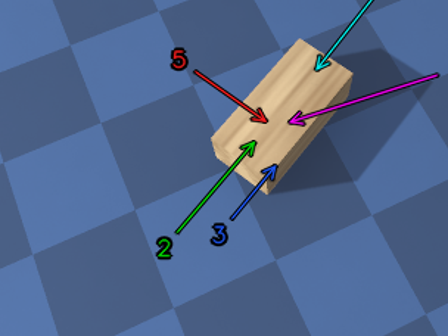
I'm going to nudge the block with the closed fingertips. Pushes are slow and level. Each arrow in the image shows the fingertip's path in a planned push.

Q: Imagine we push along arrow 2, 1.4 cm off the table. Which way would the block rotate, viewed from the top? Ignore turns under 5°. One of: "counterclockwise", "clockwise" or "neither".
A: neither
